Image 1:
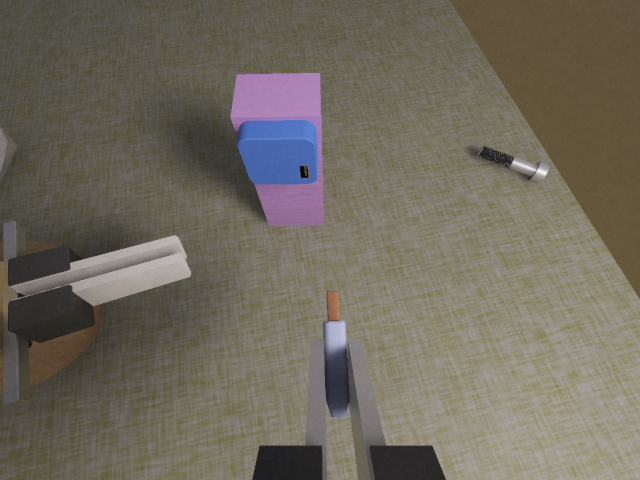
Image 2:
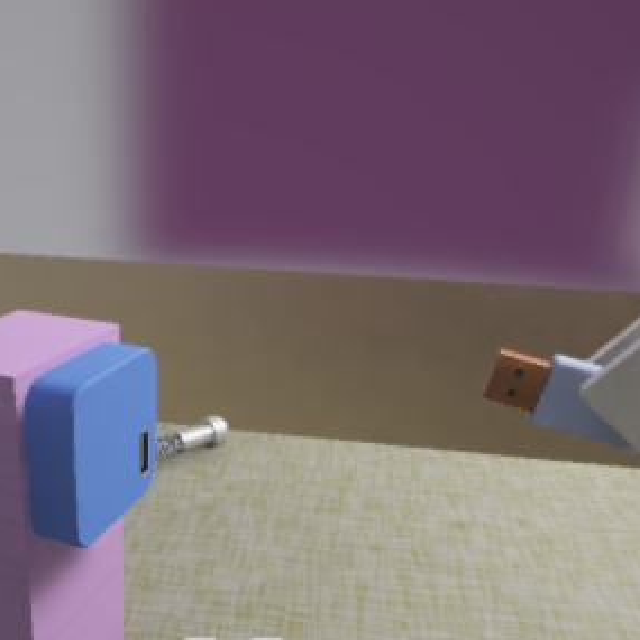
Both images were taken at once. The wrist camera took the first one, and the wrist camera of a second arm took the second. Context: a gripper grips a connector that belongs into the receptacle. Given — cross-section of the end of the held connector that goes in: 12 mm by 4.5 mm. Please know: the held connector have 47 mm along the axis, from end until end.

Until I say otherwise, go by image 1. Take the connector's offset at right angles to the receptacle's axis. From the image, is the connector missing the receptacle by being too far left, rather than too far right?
No

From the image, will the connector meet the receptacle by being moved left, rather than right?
Yes

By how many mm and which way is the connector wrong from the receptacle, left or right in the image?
15 mm right

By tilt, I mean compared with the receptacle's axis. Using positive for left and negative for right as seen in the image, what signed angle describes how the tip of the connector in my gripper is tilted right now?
2°

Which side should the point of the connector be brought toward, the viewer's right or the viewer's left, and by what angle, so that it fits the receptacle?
The viewer's right, 2°

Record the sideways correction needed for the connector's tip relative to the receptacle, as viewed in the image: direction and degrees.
Right, 2°

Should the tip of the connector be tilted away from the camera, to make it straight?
Yes

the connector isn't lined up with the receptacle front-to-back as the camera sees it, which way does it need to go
back, away from the camera

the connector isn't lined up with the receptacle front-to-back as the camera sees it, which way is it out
forward, toward the camera
